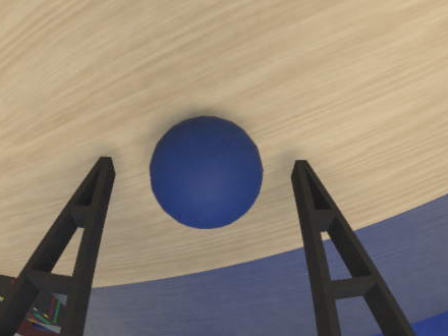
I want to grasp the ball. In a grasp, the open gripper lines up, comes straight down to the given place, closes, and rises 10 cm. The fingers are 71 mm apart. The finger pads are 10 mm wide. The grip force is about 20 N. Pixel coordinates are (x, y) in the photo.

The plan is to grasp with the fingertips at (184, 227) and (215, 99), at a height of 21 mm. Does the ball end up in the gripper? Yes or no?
Yes
